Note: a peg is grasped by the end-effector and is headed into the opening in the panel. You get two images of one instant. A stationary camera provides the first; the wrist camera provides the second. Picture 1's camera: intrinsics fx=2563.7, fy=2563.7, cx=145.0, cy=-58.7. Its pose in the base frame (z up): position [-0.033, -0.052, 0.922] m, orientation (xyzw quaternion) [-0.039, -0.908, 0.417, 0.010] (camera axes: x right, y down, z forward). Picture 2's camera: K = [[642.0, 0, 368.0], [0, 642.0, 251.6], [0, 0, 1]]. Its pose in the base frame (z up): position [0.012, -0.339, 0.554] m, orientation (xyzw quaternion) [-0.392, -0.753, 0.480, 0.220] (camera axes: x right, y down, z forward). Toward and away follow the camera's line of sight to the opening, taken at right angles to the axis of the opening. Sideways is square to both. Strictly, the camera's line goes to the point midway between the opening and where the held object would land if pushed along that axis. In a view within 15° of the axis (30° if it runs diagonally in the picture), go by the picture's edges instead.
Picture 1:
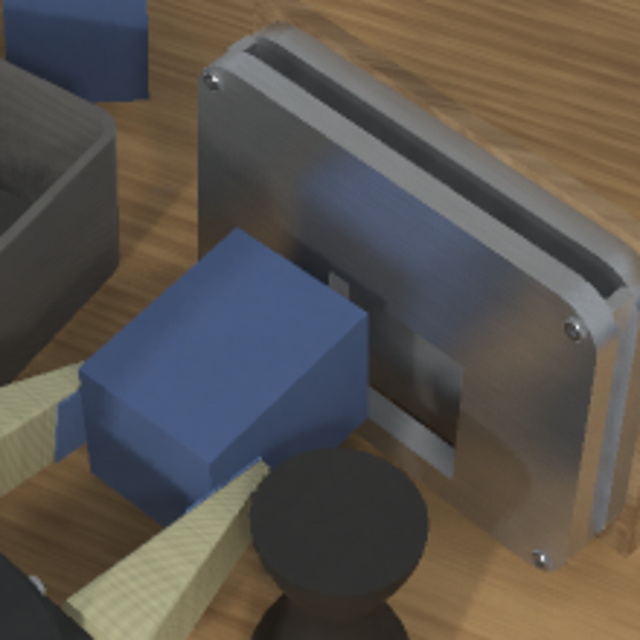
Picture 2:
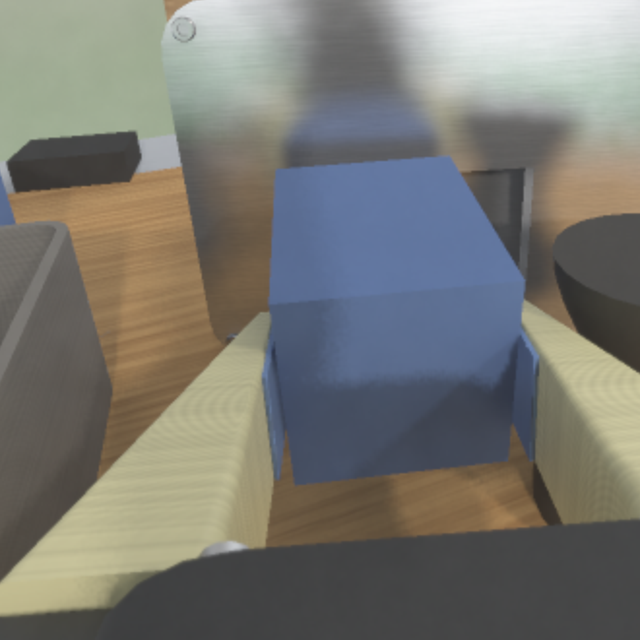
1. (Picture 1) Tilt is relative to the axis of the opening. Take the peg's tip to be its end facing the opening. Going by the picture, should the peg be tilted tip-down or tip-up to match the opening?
tip-down

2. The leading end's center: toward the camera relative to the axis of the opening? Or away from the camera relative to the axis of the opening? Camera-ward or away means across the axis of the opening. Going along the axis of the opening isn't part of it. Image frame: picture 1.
Away

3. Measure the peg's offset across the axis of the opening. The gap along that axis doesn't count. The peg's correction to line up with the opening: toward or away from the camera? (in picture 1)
Toward

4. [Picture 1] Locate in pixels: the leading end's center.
(302, 322)

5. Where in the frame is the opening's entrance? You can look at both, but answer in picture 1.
(391, 375)

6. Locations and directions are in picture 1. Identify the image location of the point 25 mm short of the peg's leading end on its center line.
(226, 393)

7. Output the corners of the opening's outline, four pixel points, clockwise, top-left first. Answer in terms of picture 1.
(329, 270), (463, 367), (452, 480), (324, 383)

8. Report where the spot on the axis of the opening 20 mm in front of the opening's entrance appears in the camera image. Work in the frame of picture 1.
(328, 427)

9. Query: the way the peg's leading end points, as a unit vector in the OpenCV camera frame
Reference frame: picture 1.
[0.68, -0.53, 0.51]

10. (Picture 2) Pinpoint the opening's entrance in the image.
(449, 248)

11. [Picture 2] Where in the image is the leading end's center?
(367, 239)

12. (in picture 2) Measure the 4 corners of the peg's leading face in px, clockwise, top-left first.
(275, 169), (449, 155), (446, 299), (293, 314)

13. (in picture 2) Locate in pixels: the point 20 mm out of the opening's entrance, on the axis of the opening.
(465, 289)

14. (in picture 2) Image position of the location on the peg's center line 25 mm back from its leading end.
(380, 301)

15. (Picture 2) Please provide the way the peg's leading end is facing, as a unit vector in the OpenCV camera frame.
[-0.11, -0.49, 0.87]

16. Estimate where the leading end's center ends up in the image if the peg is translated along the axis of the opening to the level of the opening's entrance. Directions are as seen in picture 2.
(365, 226)

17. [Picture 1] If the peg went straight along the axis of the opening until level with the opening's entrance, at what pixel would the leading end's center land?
(325, 305)
